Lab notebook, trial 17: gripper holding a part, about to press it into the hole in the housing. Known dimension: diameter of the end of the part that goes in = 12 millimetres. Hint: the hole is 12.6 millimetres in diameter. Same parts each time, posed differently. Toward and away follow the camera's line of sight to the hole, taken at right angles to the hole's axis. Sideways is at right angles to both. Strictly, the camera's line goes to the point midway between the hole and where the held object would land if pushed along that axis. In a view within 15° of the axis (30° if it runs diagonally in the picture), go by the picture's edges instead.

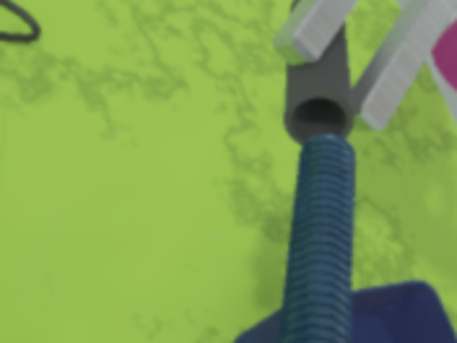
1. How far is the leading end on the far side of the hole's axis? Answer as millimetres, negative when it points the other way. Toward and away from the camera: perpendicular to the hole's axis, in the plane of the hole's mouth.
-2.7

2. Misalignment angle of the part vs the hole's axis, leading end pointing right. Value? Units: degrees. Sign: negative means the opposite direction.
+4

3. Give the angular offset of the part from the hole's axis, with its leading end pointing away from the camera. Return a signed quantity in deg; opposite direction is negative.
-3
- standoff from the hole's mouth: 16.4 mm

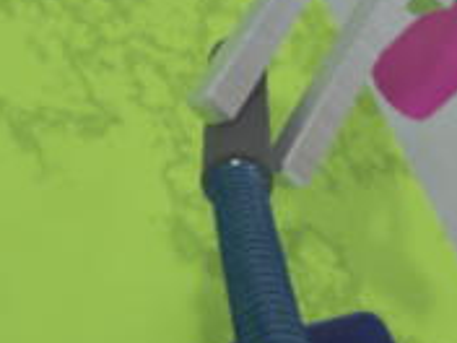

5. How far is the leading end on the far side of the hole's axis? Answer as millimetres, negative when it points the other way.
-3.0

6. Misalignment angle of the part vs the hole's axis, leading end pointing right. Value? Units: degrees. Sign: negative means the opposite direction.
-7

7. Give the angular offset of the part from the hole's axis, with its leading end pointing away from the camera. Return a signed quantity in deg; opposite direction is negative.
+2
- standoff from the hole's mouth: 3.4 mm

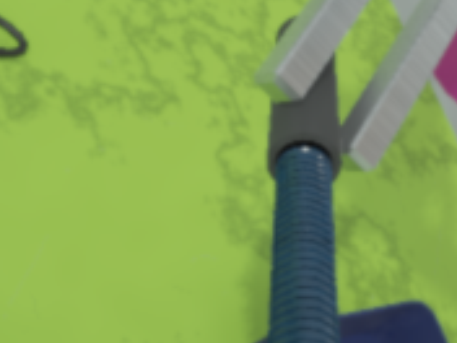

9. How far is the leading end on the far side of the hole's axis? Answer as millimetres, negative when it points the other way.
0.0

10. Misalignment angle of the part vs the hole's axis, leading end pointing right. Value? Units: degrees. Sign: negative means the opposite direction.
0

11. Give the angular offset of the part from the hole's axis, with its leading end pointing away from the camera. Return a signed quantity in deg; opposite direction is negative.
0
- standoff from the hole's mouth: 1.5 mm

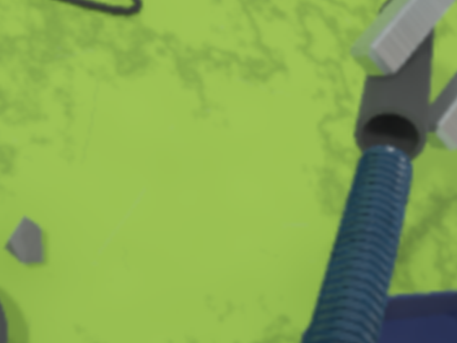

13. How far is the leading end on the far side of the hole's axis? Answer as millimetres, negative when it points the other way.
0.0

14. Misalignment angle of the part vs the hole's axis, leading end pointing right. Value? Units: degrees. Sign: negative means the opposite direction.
+4
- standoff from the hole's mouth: 10.4 mm

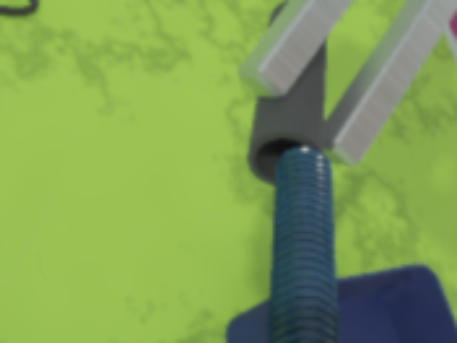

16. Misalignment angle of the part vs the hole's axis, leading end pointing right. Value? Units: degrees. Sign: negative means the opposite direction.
-2

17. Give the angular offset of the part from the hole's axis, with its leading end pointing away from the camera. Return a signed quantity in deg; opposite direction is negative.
+5
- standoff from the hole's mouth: 2.0 mm

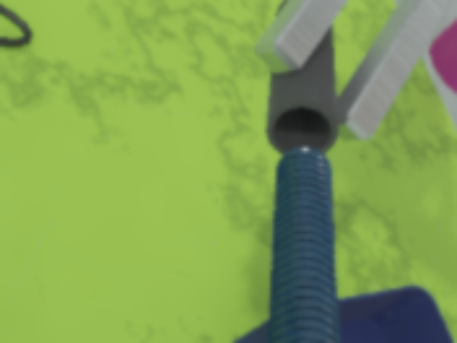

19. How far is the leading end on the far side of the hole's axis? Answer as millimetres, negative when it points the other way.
+2.2

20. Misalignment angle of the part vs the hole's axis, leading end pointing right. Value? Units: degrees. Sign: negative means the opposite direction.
0

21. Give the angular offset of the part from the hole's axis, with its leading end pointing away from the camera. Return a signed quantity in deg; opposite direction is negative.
0
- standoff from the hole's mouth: 10.4 mm

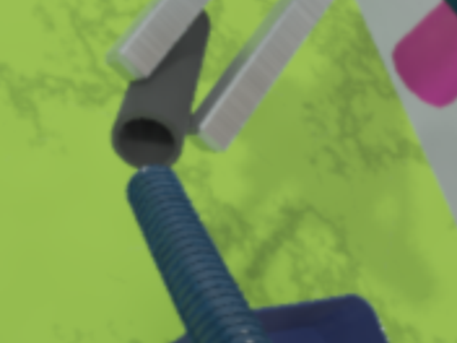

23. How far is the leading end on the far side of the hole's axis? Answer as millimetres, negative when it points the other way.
+2.9

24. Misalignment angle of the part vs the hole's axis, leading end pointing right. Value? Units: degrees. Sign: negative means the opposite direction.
-24
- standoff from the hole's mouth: 10.1 mm

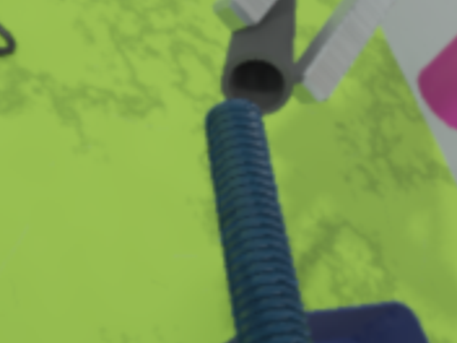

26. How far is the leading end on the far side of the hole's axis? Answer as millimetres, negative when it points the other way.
-1.7

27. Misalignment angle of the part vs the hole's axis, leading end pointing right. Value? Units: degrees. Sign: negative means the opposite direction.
-14

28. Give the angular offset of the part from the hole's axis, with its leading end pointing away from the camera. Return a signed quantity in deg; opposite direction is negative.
-15
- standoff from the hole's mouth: 18.5 mm
